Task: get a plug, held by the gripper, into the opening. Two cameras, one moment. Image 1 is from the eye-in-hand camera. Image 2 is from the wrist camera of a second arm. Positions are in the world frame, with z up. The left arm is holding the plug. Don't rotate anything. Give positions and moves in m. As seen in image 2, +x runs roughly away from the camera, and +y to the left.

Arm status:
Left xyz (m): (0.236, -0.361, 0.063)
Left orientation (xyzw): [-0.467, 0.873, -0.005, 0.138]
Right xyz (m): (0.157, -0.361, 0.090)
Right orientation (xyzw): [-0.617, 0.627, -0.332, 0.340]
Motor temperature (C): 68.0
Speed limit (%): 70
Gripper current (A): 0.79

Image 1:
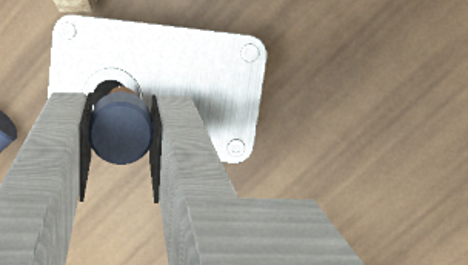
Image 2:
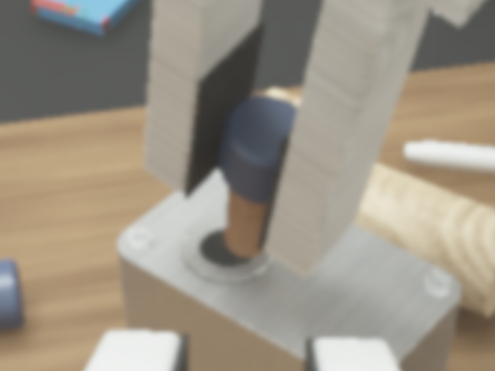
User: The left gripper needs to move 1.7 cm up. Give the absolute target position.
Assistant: (0.236, -0.361, 0.080)
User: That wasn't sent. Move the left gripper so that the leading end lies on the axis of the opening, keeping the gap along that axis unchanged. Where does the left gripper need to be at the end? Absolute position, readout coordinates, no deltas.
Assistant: (0.239, -0.357, 0.063)
